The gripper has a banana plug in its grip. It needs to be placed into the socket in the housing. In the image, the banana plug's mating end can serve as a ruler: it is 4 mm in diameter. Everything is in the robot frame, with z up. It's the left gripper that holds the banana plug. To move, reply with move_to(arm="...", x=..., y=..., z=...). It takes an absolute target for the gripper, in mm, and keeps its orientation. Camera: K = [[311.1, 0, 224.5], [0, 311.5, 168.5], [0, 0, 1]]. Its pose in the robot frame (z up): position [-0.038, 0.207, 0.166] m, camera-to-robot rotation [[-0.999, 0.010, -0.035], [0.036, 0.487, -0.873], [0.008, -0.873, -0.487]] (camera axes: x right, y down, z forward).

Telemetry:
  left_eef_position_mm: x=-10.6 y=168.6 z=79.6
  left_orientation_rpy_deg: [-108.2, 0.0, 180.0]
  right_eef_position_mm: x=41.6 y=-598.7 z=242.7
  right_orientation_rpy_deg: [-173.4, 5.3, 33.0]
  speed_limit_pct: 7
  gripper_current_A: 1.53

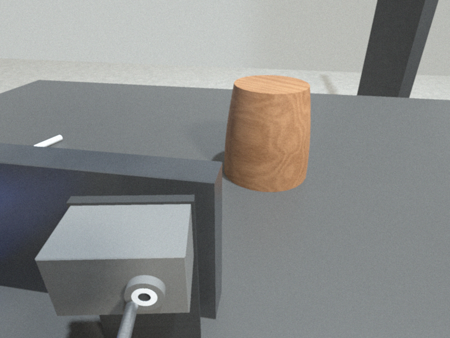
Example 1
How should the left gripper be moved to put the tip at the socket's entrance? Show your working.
Now at x=-10.6 y=168.6 z=79.6
Move by x=-3.4 y=-2.7 z=0.0
x: -10.6 - 3.4 = -14.0
y: 168.6 - 2.7 = 165.9
z: 79.6 + 0.0 = 79.6
Answer: move_to(arm="left", x=-14.0, y=165.9, z=79.6)
